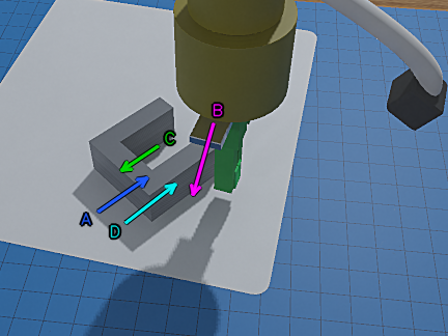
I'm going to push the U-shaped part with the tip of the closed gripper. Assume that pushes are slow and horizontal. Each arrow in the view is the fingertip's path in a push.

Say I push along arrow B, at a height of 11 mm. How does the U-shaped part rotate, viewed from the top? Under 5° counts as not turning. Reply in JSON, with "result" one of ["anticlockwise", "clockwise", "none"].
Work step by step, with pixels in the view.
The push goes from (213, 124) to (193, 194).
In the view, it goes mostly down.
The center of mass is at (150, 160). Projected to the push's height, it's at (150, 165).
The push's line passes right of the center of mass.
Pushing down, right of the center of mass, turns it clockwise.
Answer: {"result": "clockwise"}
